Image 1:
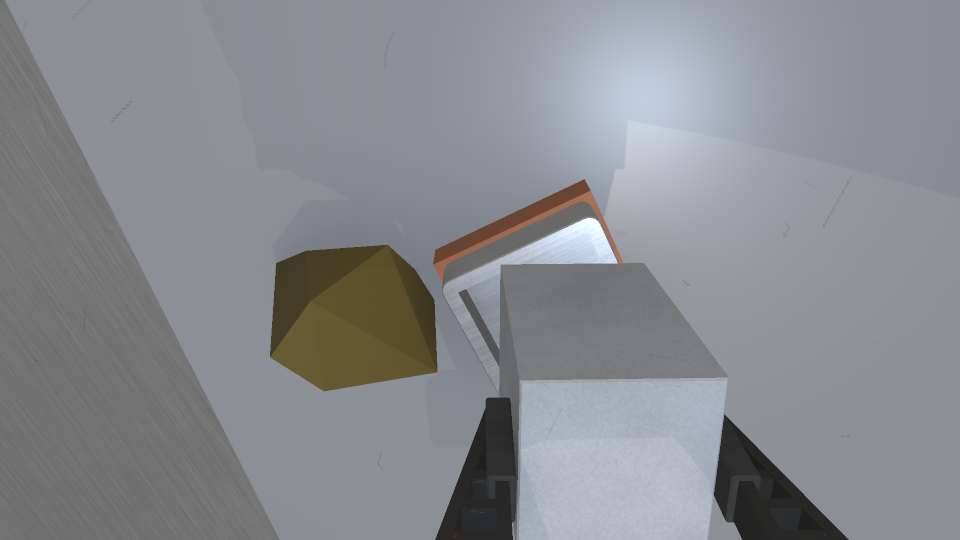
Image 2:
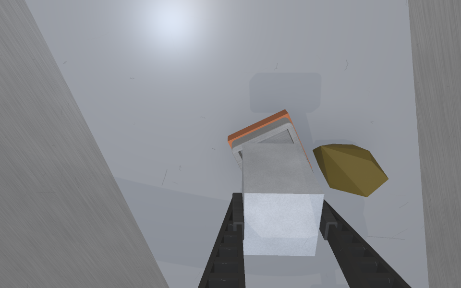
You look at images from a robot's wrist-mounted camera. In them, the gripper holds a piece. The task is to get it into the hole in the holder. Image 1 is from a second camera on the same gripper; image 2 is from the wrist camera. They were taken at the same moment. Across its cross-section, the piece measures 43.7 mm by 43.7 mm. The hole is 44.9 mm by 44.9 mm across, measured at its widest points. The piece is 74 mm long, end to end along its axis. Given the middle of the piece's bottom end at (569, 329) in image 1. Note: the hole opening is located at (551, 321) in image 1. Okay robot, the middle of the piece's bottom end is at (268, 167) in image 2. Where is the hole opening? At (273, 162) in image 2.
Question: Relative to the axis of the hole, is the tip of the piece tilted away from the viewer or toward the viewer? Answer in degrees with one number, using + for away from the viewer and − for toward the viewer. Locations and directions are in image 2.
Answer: -1
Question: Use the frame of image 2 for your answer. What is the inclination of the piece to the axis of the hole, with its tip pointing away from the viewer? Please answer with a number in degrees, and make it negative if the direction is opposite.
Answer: -1
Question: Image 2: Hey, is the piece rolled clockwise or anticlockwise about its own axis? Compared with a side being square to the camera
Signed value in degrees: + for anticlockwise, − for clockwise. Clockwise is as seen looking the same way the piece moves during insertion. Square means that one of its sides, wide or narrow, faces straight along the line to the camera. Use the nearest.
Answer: -14
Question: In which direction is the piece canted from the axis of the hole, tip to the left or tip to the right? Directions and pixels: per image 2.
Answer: Right
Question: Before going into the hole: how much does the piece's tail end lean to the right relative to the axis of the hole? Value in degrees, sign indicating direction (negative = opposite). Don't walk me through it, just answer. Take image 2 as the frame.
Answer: -2
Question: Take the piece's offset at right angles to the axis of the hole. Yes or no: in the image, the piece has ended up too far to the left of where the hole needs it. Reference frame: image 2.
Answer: Yes
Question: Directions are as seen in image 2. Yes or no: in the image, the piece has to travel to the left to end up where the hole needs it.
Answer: No
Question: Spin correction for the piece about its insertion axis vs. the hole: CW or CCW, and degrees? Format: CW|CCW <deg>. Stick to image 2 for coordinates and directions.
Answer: CCW 26
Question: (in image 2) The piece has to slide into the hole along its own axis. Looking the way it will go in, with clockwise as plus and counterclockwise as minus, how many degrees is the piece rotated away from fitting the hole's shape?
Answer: +26°
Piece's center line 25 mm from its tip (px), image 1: (582, 365)
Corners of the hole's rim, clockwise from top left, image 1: (458, 292), (587, 232), (641, 348), (518, 401)
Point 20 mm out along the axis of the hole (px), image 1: (557, 349)
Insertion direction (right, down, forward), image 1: [0.00, -0.36, 0.93]
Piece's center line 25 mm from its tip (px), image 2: (272, 183)
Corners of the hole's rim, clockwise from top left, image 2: (237, 151), (287, 128), (307, 173), (260, 193)
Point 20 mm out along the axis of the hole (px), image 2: (276, 173)
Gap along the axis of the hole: 7.7 mm
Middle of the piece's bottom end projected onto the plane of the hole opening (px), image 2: (267, 163)
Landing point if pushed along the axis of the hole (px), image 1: (566, 318)
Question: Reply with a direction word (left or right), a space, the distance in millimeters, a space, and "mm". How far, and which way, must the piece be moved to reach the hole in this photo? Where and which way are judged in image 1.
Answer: left 4.9 mm
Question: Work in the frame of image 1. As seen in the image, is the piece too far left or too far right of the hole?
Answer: Too far right
